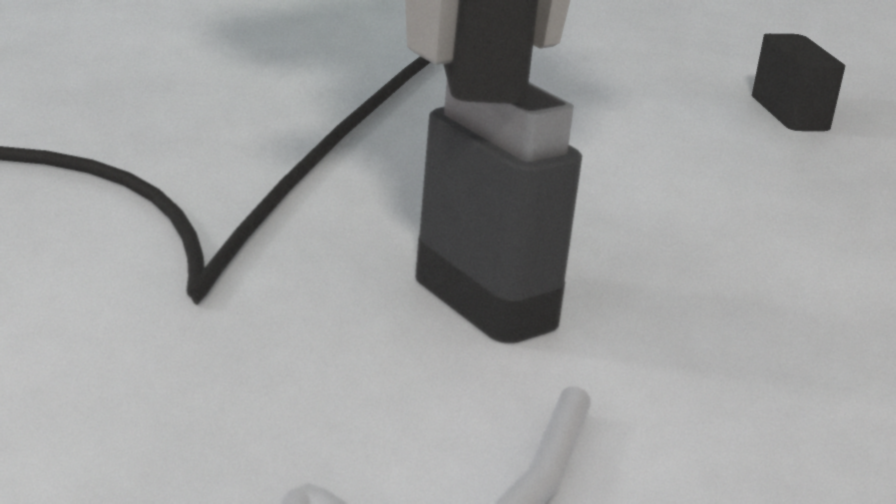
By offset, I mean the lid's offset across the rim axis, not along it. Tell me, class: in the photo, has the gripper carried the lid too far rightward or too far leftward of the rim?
It has carried it too far leftward.
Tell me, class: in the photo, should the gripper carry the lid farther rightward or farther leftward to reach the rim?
It should carry it farther rightward.
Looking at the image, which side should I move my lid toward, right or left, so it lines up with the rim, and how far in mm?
Right, 6.1 mm
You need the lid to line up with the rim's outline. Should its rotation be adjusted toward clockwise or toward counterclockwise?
It should be adjusted toward counterclockwise.
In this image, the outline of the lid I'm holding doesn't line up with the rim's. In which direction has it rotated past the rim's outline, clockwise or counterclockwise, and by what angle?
Clockwise, 30.5°.
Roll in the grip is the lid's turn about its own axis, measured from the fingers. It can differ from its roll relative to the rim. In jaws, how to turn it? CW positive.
-30.5°
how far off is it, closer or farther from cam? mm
farther, 1.2 mm
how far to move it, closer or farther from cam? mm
closer, 1.2 mm
